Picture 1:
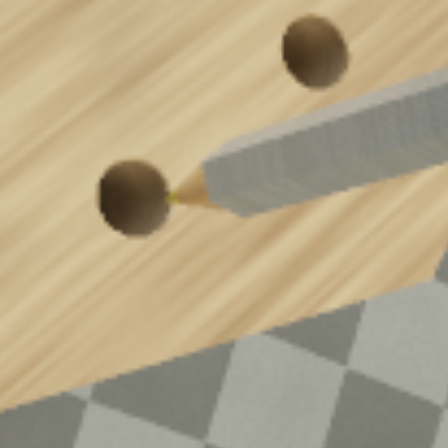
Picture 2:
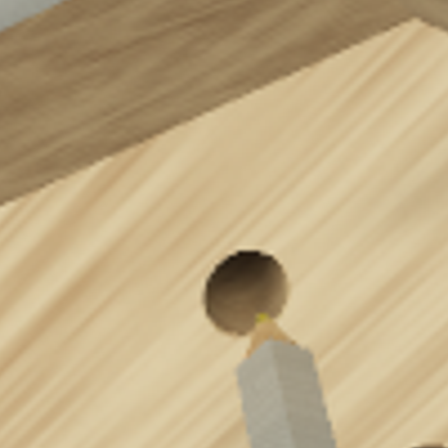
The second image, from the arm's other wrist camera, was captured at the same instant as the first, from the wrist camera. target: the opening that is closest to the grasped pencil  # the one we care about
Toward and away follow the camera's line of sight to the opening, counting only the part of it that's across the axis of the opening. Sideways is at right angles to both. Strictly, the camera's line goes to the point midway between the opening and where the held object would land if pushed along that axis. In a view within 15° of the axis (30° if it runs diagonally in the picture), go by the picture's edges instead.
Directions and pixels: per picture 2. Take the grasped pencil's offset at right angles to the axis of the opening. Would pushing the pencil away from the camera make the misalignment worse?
No

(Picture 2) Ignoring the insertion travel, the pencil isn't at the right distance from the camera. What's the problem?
It's too close to the camera.

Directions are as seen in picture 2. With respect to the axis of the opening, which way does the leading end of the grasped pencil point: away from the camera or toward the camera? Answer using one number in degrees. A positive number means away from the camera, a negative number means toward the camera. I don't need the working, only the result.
-2

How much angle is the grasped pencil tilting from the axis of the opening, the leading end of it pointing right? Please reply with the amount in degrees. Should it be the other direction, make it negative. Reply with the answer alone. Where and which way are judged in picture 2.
4

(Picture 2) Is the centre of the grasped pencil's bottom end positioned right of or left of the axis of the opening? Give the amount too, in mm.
right, 1 mm

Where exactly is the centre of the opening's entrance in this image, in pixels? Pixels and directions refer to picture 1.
[134, 198]

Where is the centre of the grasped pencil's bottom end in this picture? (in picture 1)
[170, 198]

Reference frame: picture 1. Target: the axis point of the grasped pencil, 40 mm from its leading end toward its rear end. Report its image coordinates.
[398, 129]

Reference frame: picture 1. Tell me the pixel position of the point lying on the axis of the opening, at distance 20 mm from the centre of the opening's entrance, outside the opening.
[224, 178]

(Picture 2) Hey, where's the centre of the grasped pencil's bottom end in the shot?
[262, 317]

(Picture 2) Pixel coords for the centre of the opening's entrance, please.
[246, 294]

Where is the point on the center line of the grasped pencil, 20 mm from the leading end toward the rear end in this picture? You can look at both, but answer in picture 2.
[285, 416]

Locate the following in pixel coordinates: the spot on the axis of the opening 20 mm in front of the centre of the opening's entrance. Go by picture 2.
[278, 373]

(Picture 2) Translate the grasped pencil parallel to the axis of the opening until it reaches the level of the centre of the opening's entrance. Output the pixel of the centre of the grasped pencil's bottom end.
[249, 284]

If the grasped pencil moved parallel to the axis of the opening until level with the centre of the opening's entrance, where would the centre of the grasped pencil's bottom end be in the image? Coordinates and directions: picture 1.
[132, 206]

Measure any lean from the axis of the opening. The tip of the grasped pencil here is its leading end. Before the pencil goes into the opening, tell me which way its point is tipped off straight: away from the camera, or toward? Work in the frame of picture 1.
Toward

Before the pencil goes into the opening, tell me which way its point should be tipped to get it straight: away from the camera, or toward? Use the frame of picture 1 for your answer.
Away

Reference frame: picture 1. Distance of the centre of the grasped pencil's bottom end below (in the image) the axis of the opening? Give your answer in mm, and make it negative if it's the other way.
1

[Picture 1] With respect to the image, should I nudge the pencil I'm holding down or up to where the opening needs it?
up
